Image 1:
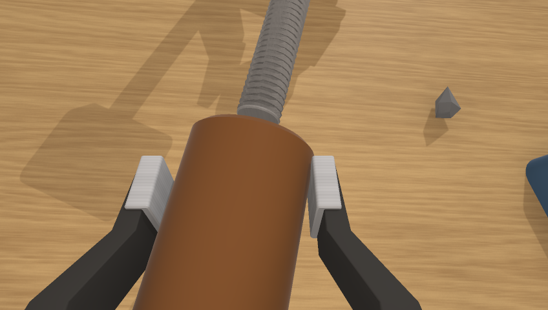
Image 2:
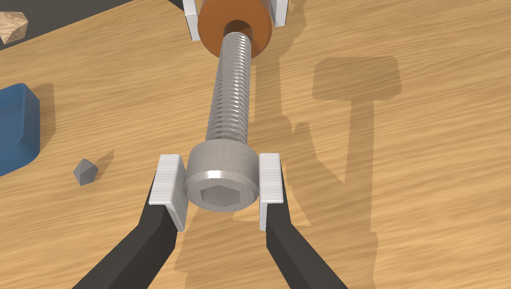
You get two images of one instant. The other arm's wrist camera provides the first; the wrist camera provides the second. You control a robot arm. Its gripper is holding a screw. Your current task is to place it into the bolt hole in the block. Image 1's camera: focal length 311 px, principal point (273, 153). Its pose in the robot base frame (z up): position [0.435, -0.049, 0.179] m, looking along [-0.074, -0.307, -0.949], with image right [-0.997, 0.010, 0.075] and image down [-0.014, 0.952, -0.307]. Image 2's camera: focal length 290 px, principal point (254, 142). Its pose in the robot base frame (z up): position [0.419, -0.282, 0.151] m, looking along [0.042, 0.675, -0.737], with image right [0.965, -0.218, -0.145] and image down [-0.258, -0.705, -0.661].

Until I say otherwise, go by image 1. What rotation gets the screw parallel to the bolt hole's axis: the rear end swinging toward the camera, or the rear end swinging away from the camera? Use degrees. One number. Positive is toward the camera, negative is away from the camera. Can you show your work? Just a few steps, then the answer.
Tip at (257, 118)
50 mm back along its center line: (282, 29)
If it were straight, that would be at (279, 29)
The difference has a component of 0.9 px toward the camera
At about 1.45 px/mm, that's 0.9 / 1.45 = 0.6 mm
Its rear end leans asin(0.6 / 50) = 1° that way, so its tip points away from the camera
Answer: -1

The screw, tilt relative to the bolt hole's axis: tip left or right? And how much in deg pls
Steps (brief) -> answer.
Tip at (257, 118)
50 mm back along its center line: (282, 29)
If it were straight, that would be at (279, 29)
The difference has a component of 2.5 px right
At about 2.04 px/mm, that's 2.5 / 2.04 = 1.2 mm
Its rear end leans asin(1.2 / 50) = 1° that way, so its tip points left
Answer: Left, 1 degree

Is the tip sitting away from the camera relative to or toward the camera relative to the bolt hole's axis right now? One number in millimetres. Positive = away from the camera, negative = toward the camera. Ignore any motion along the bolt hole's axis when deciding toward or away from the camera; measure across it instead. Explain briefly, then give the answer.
Image 1: tip at (257, 118), bolt hole at (249, 142)
Image 2: tip at (236, 45), bolt hole at (238, 34)
Let g be the gap along the axis, d the offset away from image 1's camera, and s the offset to the right in image 1
s ≈ 0.9 mm
In image 1 it looks 11.1 mm out along the axis: 0.93 g - 0.36 d = 11.1
In image 2 it looks 6.6 mm out along the axis: 0.49 g + 0.83 d + 0.27 s = 6.6
Solving: g = 12.1 mm, d = 0.5 mm
Answer: 0.5

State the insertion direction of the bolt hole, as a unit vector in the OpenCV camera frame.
[-0.20, 0.92, -0.34]

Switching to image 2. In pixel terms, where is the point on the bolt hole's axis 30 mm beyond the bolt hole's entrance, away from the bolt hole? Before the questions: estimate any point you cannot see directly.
(236, 59)

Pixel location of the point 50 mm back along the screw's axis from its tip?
(231, 94)

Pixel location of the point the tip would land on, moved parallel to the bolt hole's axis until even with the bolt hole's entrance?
(237, 35)

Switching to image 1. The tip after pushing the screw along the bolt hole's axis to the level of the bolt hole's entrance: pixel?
(251, 143)
